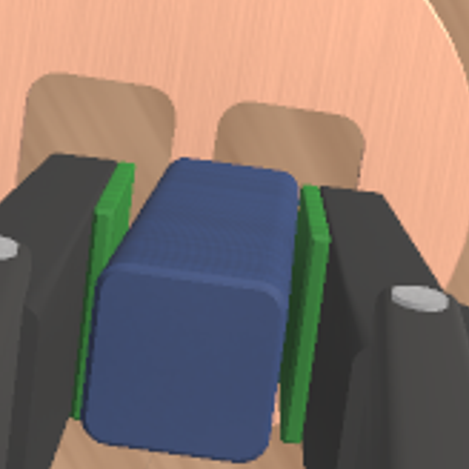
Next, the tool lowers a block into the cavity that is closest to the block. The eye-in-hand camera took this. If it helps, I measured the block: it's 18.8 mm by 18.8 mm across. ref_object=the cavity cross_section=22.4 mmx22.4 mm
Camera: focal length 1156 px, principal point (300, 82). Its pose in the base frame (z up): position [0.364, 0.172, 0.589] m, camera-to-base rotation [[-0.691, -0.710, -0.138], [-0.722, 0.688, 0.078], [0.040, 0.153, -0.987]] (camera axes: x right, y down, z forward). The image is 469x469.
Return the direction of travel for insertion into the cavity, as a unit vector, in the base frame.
[0.00, 0.00, -1.00]
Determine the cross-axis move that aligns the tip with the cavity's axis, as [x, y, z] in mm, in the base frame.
[-3.5, -8.4, 0.0]
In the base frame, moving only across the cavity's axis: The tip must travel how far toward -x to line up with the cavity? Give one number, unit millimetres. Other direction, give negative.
3.5
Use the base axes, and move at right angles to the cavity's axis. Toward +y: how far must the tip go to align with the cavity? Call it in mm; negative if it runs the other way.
-8.4
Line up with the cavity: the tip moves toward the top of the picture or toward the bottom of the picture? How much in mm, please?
3.3 mm up
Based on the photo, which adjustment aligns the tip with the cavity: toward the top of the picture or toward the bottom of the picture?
Up
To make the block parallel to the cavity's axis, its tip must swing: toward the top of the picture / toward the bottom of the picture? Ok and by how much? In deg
1° up
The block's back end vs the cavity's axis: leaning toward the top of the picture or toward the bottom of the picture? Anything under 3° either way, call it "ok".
ok
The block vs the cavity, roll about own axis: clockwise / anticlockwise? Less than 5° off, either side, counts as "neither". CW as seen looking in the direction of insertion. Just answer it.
neither
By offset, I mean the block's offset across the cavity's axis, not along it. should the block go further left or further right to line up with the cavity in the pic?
further right
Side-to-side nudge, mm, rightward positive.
8.5 mm
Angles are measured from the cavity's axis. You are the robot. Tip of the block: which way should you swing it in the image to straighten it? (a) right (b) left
b
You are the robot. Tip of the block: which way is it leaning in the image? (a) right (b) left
a
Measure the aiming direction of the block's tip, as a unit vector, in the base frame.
[-0.05, -0.04, -1.00]
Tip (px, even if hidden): (226, 228)
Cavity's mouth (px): (284, 180)
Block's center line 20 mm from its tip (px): (212, 272)
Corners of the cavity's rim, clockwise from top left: (221, 96), (369, 119), (345, 261), (200, 240)
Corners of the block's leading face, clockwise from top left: (171, 159), (296, 176), (279, 296), (157, 279)
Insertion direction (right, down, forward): [-0.04, -0.15, 0.99]
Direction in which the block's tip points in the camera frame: [0.02, -0.14, 0.99]
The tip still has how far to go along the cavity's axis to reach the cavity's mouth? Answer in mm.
Hard to tell when looking along the axis: roughly 8 to 26 mm. A look from the side would help.
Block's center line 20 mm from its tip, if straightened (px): (222, 273)
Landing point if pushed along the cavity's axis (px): (228, 202)
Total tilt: 4°
